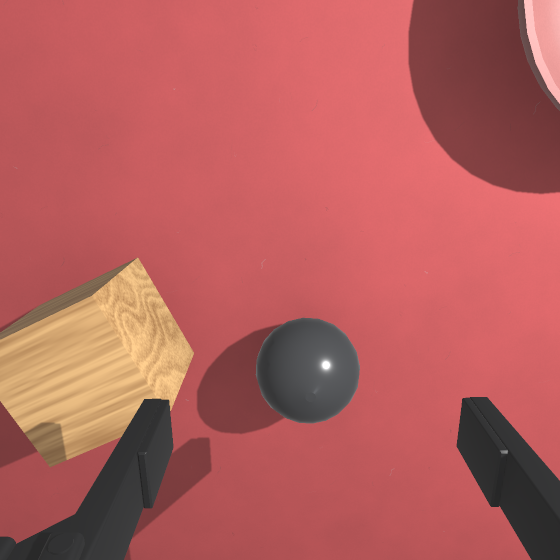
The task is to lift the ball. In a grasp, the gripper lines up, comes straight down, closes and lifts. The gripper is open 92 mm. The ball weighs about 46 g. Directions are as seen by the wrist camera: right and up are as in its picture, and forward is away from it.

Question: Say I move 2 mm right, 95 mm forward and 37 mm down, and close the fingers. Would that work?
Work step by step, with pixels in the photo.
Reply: Open fingertips: (217, 437) and (391, 436)
Their height above the table: 30 mm
Way in: clear.
Between the pads: nothing. They close 3 mm to the side of it.
Answer: No

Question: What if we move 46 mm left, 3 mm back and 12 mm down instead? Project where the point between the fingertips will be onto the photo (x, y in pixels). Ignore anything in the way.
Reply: (168, 464)

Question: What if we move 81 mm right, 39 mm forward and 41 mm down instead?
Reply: (506, 495)

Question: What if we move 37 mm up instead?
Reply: (314, 306)

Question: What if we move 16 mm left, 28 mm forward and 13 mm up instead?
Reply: (268, 365)

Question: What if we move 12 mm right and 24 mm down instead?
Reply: (352, 496)

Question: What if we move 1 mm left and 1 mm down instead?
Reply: (312, 425)

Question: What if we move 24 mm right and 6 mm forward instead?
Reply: (384, 417)
